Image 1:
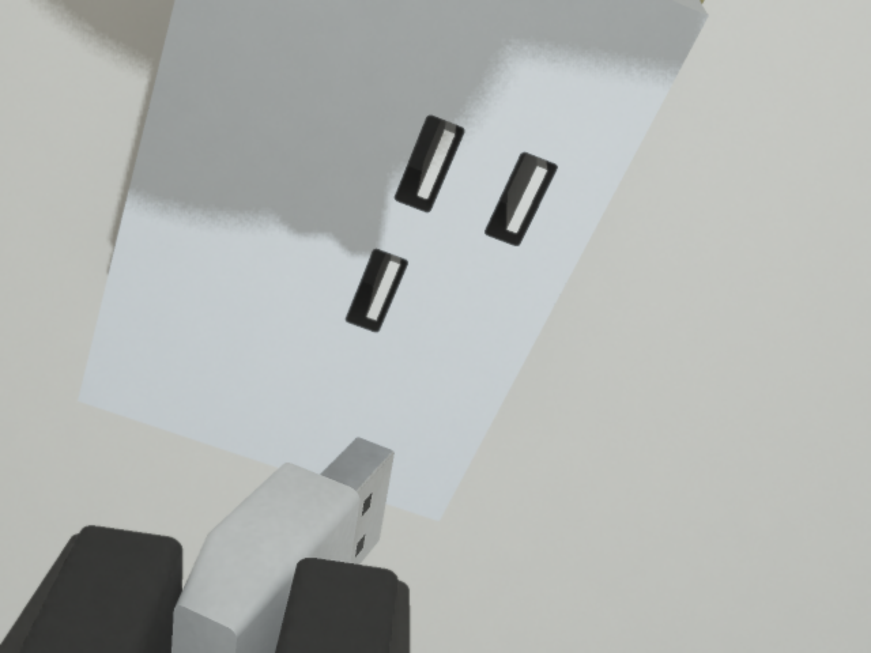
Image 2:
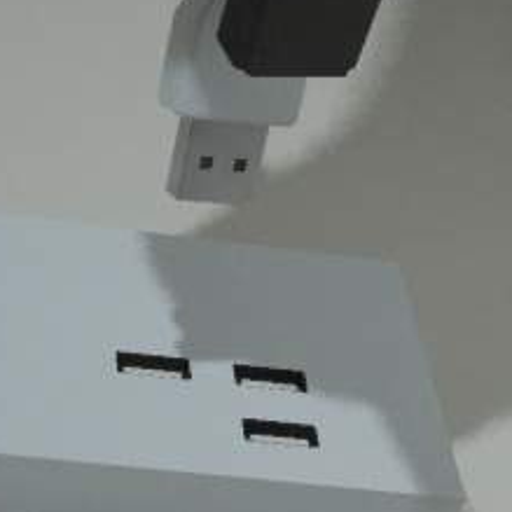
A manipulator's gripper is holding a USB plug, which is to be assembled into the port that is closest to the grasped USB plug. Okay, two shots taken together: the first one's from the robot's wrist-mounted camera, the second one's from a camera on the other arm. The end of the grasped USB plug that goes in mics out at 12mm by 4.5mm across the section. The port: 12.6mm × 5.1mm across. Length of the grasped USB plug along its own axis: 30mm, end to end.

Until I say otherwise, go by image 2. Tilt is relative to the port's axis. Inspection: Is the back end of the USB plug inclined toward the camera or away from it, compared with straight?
The back end is inclined 20° away from the camera.
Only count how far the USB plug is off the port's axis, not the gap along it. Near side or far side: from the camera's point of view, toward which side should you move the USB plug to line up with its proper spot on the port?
Far side
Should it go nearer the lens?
No
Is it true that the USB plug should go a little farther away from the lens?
Yes
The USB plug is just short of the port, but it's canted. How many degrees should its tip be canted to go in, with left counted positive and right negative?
+5°
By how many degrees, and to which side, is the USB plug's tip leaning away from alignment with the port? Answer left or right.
5 degrees, right
